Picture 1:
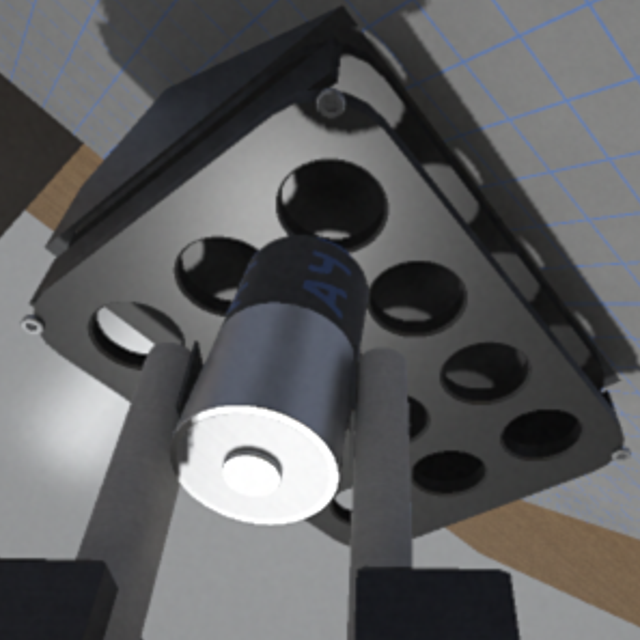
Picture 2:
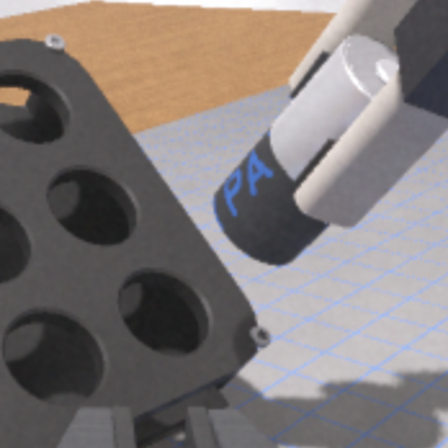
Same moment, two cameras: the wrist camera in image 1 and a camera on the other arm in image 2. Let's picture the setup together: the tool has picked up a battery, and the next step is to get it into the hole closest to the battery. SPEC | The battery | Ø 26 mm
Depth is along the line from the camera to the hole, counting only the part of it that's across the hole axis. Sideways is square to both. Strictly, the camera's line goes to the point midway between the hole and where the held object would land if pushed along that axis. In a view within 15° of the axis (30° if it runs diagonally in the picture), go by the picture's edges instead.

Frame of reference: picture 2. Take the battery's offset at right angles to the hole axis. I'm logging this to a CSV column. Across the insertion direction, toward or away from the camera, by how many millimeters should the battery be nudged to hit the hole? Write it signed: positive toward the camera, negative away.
5.6
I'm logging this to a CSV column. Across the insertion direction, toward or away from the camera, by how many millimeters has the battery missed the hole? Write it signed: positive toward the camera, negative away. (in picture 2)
-5.6
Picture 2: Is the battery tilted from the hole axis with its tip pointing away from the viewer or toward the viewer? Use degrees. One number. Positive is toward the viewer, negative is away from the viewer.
7
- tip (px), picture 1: (307, 289)
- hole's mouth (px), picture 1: (332, 209)
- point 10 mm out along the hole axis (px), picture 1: (329, 231)
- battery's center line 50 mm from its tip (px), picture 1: (252, 470)
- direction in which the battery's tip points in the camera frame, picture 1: [0.09, -0.60, 0.79]
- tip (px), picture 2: (256, 224)
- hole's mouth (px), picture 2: (166, 311)
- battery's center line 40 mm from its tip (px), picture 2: (361, 111)
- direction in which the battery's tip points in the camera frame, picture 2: [-0.45, 0.52, 0.73]
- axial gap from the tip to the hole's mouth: 39.9 mm
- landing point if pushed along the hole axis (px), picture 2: (187, 308)
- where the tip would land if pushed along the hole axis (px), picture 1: (320, 187)
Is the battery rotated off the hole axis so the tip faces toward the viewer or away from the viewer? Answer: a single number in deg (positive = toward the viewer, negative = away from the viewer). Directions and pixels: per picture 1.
-6
